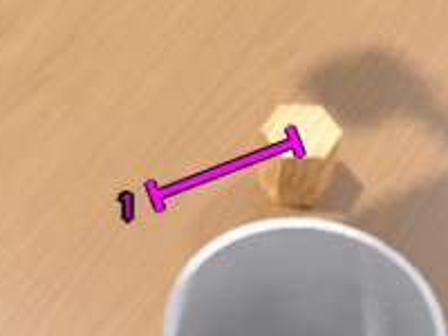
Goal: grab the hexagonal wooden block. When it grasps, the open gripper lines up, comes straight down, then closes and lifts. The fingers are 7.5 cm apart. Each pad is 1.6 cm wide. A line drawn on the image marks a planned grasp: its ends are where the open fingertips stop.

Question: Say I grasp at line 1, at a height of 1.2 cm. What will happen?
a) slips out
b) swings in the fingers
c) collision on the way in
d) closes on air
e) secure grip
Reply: c
